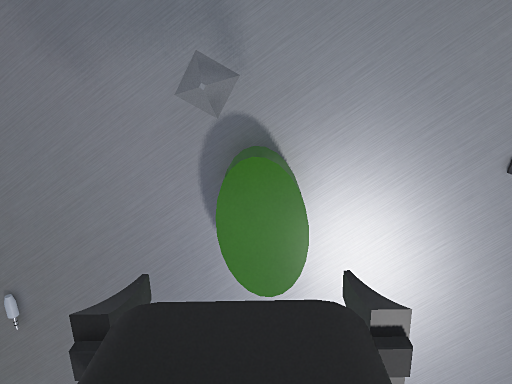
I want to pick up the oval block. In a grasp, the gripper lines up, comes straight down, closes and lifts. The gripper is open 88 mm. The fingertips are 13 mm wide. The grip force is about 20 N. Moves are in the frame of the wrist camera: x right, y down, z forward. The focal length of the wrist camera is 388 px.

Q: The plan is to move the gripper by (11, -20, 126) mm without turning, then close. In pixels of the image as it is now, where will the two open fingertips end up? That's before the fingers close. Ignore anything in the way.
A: (208, 222) and (321, 219)

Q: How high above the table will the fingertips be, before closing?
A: 16 mm

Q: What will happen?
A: It's held firmly, and lifts cleanly.

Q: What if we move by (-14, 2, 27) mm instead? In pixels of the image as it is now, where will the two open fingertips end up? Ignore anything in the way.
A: (138, 278) and (304, 275)

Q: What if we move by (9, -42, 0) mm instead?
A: (169, 195) and (361, 191)

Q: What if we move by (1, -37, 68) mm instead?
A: (181, 201) and (320, 198)
